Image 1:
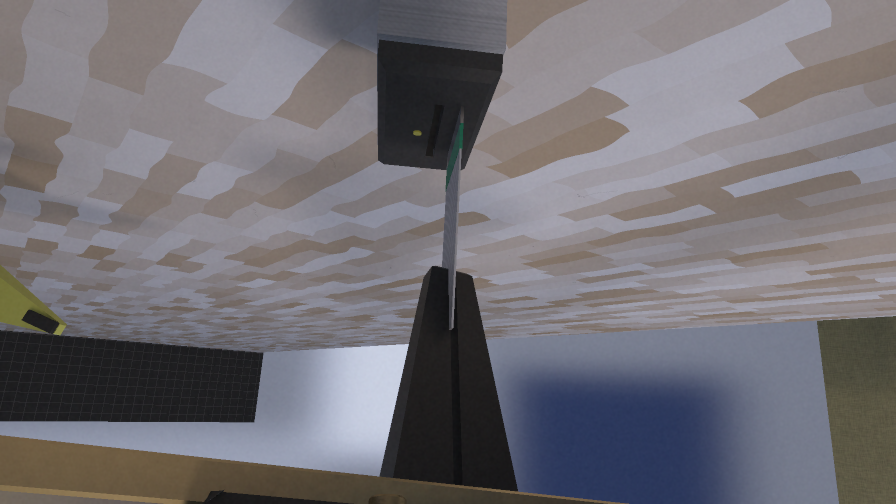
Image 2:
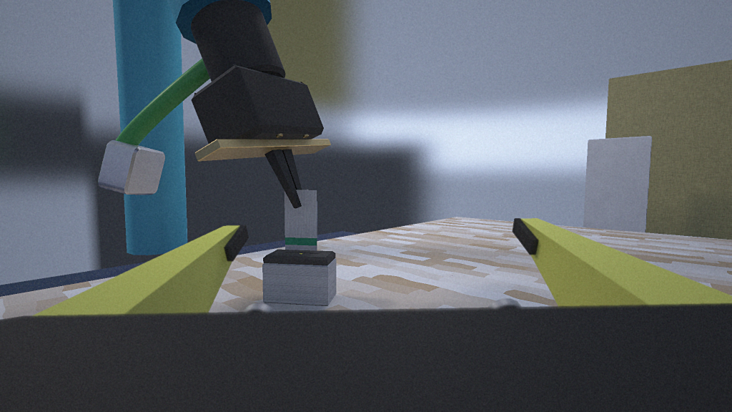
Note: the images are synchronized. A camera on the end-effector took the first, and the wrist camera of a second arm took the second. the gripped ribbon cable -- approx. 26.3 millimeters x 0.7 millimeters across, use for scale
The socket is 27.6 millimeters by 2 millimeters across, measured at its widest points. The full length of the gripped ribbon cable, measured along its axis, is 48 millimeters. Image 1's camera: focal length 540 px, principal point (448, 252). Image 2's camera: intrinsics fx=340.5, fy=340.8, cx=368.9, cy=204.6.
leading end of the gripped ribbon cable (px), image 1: (454, 133)
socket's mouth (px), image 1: (434, 133)
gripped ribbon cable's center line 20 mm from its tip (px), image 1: (451, 212)
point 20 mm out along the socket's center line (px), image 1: (429, 211)
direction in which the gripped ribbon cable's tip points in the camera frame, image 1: [0.05, -0.97, 0.25]
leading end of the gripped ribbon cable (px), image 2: (301, 250)
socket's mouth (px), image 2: (302, 252)
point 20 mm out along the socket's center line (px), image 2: (302, 227)
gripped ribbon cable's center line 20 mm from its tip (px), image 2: (300, 225)
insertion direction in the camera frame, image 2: [-0.01, 1.00, 0.08]
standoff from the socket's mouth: 1 mm
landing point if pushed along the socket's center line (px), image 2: (301, 251)
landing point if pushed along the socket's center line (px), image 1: (455, 130)
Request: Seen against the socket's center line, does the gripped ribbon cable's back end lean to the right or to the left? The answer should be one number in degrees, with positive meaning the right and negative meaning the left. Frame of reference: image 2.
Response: 0
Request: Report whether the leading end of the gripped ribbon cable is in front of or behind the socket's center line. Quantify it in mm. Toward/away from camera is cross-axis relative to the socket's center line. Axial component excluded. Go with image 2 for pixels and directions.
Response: 6 mm behind
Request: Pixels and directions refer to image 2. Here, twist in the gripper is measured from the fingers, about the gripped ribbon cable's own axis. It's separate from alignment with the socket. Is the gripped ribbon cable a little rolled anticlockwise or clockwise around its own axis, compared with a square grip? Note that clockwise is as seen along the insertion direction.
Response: anticlockwise
